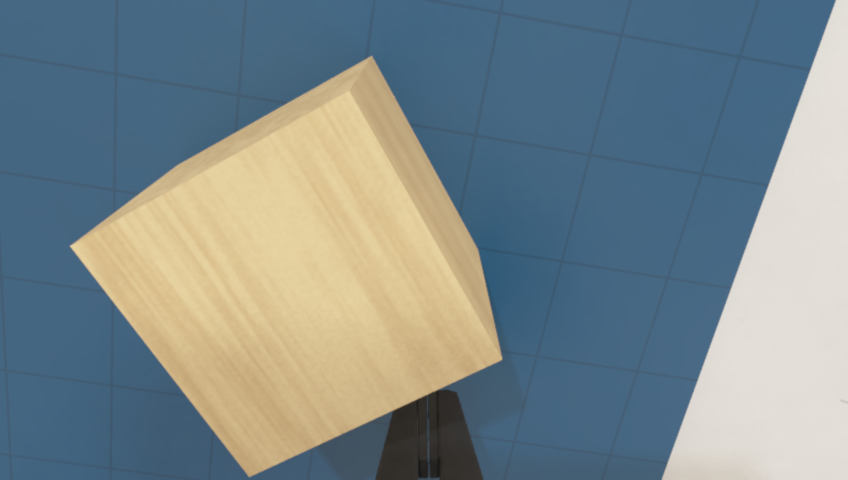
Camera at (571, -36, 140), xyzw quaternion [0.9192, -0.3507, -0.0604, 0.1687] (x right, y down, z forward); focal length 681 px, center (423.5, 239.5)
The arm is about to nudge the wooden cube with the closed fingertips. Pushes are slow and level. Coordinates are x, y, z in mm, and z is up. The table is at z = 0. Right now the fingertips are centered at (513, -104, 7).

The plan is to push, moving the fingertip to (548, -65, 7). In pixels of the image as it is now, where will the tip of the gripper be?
(427, 177)

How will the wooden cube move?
It slides, and turns counterclockwise by about 35° (seen from above).
